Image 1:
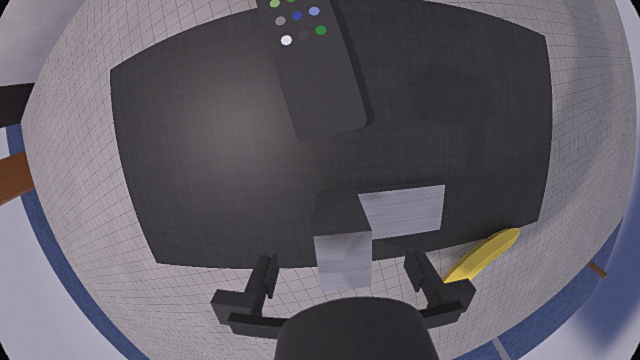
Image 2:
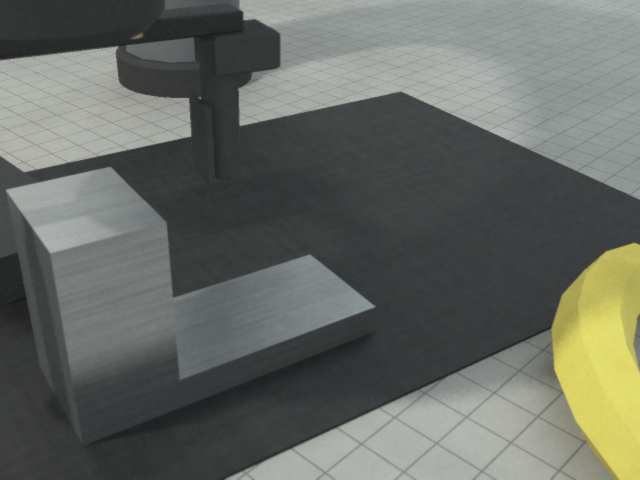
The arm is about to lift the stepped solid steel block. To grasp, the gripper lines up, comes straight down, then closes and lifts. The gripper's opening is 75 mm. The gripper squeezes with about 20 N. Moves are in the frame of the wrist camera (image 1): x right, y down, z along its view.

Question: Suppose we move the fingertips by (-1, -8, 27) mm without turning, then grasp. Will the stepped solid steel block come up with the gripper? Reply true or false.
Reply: true
